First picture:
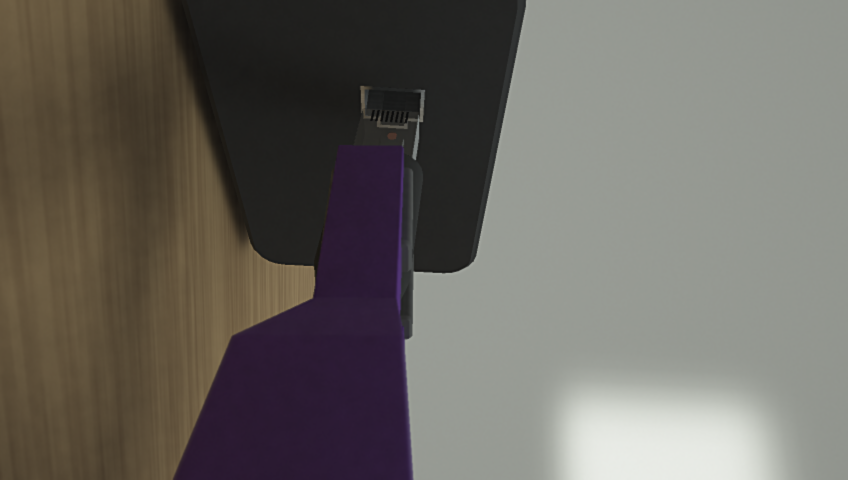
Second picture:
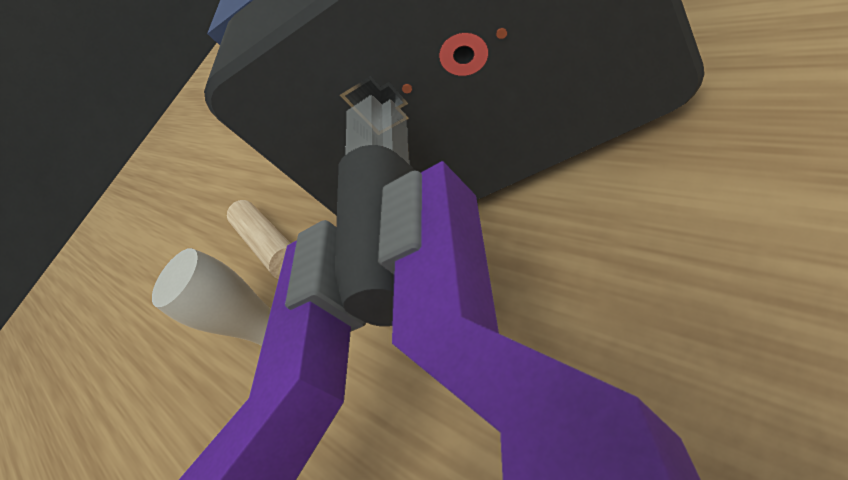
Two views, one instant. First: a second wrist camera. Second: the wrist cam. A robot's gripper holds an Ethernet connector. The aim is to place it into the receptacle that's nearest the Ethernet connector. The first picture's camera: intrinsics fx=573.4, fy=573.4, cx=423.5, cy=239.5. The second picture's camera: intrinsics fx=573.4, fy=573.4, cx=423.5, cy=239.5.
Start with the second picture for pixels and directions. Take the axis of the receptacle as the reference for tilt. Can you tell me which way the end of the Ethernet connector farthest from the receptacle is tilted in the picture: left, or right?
Right

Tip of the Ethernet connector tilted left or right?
Left

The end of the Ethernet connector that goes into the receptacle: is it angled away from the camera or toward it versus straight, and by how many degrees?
Toward the camera, 2°

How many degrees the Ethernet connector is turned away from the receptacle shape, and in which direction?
2° counterclockwise

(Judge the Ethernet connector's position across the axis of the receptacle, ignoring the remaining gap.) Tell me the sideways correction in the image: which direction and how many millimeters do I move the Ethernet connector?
Left, 1 mm

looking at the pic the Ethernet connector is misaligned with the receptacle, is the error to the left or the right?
to the right

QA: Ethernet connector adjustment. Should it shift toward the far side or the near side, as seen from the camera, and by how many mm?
Far side, 1 mm

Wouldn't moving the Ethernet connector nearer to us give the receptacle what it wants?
No

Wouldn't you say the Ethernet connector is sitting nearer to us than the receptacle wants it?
Yes
